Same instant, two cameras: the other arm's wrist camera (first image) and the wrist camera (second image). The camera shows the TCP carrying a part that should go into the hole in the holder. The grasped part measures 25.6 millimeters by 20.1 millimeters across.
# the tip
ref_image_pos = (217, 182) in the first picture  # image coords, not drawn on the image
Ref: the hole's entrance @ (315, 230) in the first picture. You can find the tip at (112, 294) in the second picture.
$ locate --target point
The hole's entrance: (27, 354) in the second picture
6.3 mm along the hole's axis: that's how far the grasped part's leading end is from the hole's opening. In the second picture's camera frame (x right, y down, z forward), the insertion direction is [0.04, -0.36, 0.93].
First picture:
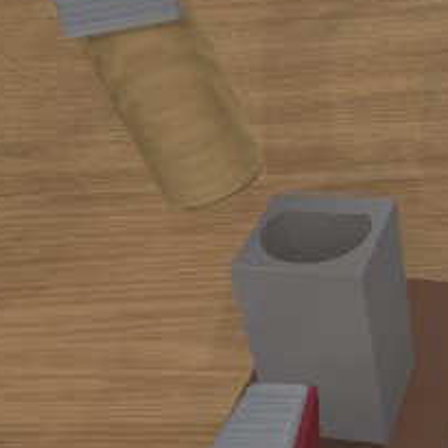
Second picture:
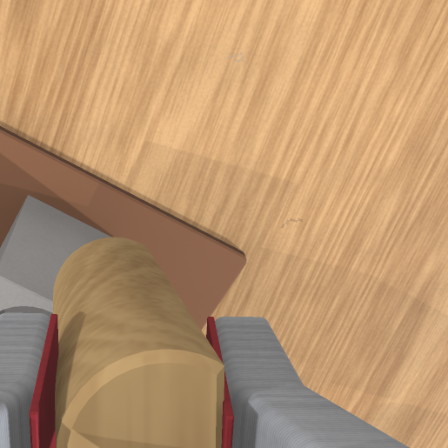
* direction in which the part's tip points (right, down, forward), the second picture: [-0.07, -0.16, 0.98]
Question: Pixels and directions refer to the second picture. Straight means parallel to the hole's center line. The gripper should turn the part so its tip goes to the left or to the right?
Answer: So the tip goes to the right.
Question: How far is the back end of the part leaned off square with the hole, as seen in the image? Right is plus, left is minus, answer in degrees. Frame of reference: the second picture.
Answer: 4°
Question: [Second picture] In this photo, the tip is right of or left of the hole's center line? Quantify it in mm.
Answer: right, 16.6 mm
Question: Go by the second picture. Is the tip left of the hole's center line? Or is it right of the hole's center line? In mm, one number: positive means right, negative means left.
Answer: +16.6
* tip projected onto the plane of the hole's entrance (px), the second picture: (113, 281)
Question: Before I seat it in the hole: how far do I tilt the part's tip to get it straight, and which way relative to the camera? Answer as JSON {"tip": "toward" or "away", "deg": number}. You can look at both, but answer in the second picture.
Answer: {"tip": "toward", "deg": 13}
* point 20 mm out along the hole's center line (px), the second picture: (13, 406)
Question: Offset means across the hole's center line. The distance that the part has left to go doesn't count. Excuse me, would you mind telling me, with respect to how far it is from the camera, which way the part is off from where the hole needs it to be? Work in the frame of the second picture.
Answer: Too near the camera
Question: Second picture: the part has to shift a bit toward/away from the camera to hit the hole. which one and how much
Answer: away, 22.8 mm
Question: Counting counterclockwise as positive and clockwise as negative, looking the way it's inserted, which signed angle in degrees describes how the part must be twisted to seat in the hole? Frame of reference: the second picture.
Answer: -28°
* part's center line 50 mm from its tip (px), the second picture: (141, 384)
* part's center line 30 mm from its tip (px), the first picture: (160, 69)
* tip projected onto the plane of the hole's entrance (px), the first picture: (223, 204)
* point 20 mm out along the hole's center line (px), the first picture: (301, 154)
